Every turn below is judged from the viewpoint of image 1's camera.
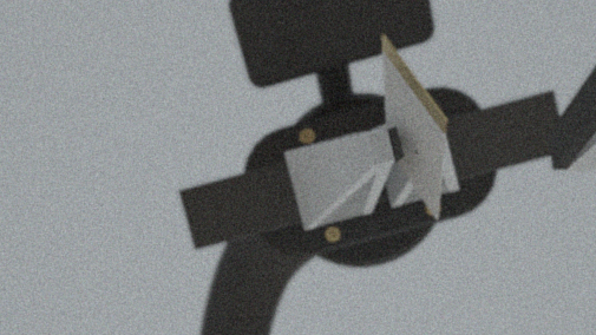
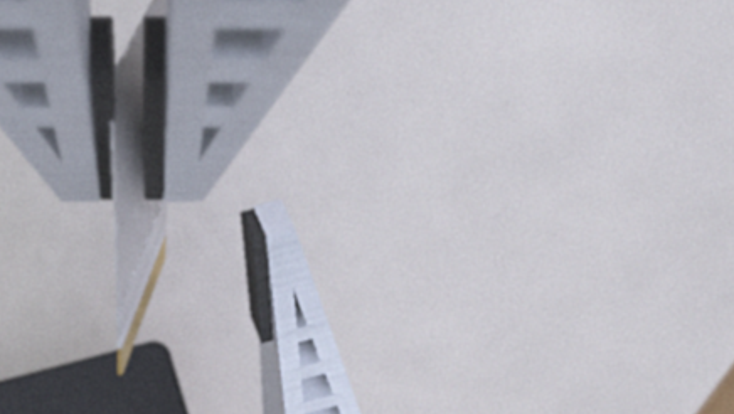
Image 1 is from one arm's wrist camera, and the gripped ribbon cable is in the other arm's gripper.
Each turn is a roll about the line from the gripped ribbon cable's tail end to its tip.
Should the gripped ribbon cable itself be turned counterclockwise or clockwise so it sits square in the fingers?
clockwise
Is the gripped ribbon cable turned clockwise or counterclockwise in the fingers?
counterclockwise
